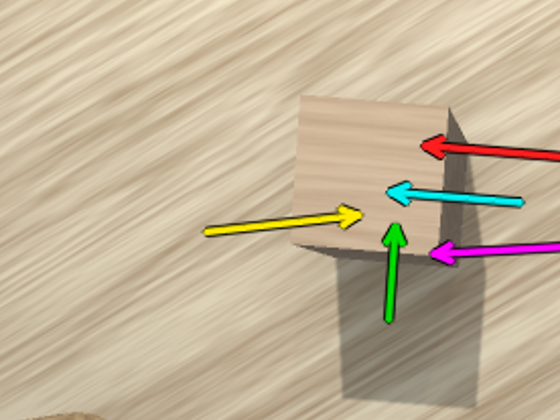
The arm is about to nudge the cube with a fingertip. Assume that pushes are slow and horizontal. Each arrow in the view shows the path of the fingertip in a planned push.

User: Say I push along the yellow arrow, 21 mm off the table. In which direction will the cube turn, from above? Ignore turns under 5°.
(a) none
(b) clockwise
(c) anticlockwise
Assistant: c

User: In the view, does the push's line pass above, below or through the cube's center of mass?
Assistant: Below it

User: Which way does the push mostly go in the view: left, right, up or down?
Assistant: right

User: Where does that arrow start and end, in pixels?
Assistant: From (207, 231) to (358, 215)
